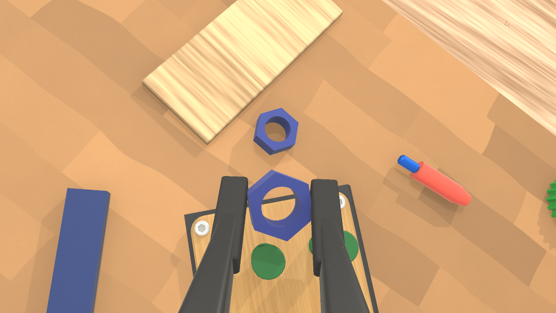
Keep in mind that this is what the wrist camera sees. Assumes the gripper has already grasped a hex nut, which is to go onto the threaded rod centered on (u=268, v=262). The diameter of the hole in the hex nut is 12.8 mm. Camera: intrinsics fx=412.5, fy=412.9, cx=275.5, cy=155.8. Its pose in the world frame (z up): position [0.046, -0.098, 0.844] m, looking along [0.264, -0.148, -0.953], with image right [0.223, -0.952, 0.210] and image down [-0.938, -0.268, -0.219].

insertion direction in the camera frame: [-0.06, 0.19, 0.98]
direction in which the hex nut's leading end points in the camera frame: [-0.15, -0.06, 0.99]

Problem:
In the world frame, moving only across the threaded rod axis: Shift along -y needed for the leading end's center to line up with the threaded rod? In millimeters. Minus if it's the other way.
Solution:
2
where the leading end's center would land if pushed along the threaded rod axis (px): [275, 203]

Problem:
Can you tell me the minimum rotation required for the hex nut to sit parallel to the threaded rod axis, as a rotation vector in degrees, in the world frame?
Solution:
[-9, 13, -2]

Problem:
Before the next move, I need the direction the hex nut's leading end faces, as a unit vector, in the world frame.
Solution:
[0.28, 0.02, -0.96]

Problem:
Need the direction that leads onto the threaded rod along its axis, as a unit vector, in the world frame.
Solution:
[0.06, -0.14, -0.99]

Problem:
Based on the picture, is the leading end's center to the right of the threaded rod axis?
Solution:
yes

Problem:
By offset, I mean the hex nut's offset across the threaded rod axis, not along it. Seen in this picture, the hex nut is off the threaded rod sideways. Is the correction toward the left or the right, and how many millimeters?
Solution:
Toward the left, 2 mm
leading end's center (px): [276, 201]

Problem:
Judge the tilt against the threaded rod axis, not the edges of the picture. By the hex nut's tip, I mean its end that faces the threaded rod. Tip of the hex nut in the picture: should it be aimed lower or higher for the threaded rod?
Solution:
lower

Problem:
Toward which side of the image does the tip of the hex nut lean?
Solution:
Left
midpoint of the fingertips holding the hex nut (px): [279, 185]
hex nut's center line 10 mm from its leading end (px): [281, 206]

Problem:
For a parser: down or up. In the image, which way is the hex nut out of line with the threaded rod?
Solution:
up

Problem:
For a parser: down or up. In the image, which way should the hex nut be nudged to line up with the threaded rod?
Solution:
down
